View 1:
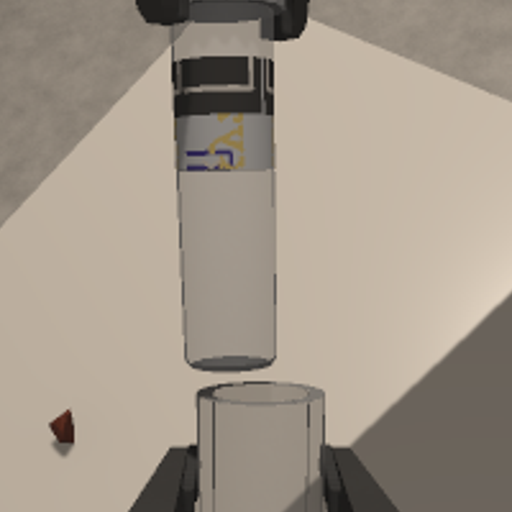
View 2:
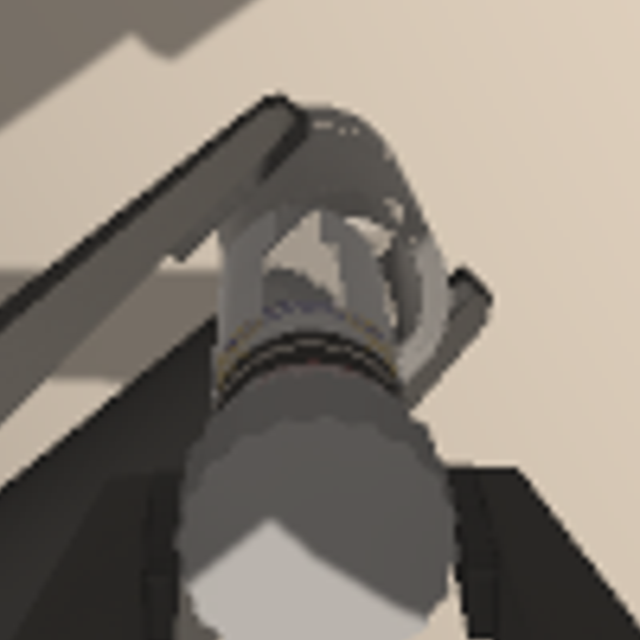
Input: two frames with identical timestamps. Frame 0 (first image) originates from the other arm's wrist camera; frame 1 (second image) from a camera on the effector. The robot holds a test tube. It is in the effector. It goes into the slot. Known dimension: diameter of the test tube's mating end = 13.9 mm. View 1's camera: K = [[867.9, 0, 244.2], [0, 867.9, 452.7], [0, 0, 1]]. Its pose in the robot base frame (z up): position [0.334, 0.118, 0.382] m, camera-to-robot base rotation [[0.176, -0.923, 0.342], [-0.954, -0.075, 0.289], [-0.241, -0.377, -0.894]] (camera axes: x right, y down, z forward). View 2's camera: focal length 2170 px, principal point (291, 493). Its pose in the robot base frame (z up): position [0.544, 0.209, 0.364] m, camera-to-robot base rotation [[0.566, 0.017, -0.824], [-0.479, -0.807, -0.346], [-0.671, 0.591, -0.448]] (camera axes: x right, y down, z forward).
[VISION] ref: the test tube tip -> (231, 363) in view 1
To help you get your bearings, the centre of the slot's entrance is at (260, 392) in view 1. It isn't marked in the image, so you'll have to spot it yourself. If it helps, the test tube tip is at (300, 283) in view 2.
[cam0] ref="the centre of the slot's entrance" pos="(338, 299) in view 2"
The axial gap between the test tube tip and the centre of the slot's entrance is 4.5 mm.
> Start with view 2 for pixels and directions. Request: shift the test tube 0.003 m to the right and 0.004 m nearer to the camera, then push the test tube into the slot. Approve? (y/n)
No. That move goes the wrong way. Tilt the test tube's rear end 3 deg to the right, pivoting on its tip. Shift the test tube 0.003 m to the right and 0.004 m further from the camera. Then guide it straight in.

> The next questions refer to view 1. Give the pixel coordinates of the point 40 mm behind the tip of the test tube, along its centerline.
(222, 77)

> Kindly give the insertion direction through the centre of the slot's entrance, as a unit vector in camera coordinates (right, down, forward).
[0.00, 0.97, 0.25]

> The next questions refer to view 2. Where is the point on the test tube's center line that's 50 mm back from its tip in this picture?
(315, 506)

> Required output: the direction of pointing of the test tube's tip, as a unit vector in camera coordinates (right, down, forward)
[-0.01, -0.38, 0.93]

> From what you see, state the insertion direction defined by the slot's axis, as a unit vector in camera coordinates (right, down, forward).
[-0.06, -0.36, 0.93]

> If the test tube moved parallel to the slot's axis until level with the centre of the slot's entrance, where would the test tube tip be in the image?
(297, 269)

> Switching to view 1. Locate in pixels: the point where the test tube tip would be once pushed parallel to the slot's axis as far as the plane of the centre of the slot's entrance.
(231, 393)

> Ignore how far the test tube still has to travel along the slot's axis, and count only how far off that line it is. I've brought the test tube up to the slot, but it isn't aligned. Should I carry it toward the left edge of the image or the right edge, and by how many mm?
The right edge, 5 mm

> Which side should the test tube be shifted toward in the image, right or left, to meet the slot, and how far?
Right, 5 mm

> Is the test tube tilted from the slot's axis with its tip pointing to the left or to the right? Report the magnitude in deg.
Right, 1 deg
